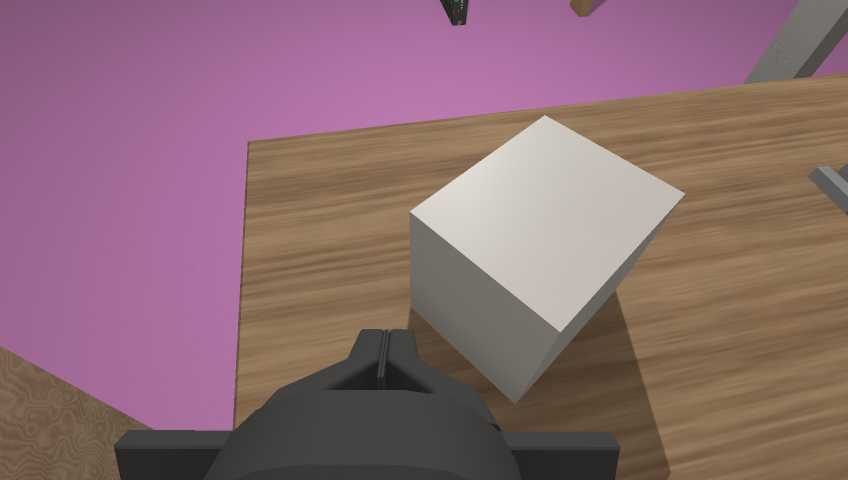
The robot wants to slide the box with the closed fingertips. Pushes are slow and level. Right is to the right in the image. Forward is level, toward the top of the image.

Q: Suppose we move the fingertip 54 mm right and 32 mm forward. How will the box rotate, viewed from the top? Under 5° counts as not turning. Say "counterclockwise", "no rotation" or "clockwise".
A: counterclockwise

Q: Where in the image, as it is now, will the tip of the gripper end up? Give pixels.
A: (522, 280)

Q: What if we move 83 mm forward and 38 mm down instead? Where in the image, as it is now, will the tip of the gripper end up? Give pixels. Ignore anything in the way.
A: (398, 238)

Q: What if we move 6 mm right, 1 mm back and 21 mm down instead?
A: (403, 377)

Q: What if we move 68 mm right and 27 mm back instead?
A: (588, 433)

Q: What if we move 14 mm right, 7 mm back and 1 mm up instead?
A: (426, 371)

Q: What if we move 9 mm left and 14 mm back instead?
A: (358, 392)

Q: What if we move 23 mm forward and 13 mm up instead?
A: (388, 283)

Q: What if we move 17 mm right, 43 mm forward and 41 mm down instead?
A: (428, 305)

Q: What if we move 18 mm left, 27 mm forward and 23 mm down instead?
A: (352, 317)
